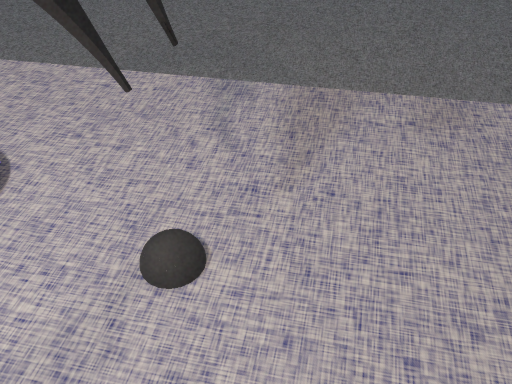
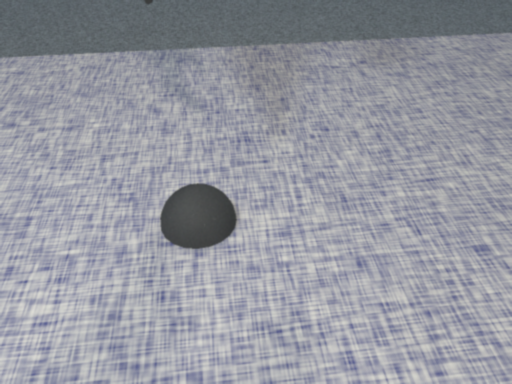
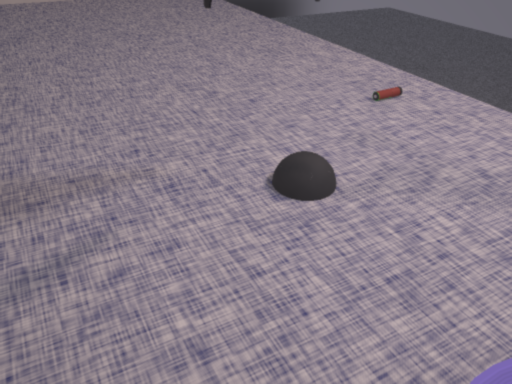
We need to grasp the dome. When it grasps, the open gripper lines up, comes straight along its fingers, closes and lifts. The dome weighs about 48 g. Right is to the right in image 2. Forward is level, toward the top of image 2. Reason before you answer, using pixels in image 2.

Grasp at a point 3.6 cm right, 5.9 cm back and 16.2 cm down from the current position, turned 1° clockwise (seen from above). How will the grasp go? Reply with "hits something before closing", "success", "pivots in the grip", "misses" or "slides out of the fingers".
Open fingertips: (215, 172) and (213, 239)
Their height above the table: 2.0 cm
Way in: clear.
The fingers overlap it by 1.5 cm from their tips.
They meet a corner or a slope.
That's too steep for friction to hold.
Answer: slides out of the fingers
